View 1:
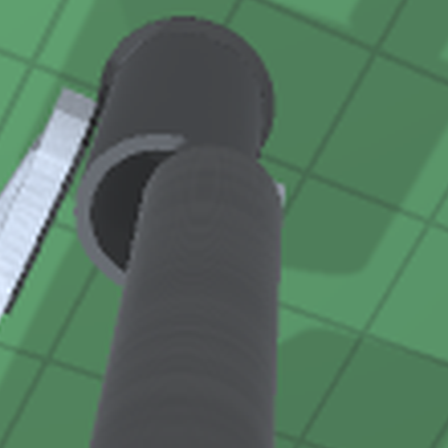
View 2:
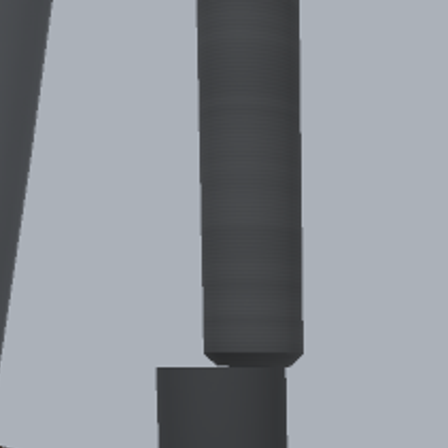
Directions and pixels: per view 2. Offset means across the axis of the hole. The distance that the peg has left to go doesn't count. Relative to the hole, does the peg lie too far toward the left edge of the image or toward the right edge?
It lies too far toward the right edge.
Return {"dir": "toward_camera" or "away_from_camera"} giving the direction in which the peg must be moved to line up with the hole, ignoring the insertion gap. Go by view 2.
{"dir": "toward_camera"}
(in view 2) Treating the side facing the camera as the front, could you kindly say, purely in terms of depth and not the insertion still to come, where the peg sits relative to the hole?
Behind it
